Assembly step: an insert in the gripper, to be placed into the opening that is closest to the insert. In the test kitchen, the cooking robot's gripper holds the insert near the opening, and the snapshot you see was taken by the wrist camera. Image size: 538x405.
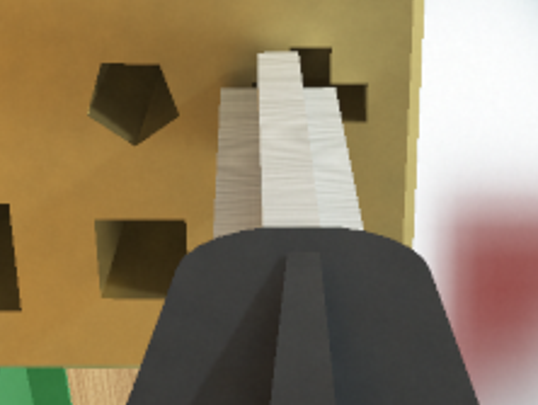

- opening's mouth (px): [310, 102]
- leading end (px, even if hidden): [278, 105]
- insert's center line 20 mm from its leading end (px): [281, 156]
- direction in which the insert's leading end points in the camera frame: [-0.05, -0.43, 0.90]
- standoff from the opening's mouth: 0.9 mm
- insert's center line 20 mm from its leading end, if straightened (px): [273, 158]
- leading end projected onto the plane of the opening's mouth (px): [278, 103]

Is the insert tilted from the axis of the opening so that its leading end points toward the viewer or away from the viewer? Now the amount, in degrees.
1 degree away

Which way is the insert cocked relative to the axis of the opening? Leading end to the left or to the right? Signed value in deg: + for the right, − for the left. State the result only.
-3

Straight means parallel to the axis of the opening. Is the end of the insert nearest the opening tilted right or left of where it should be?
left
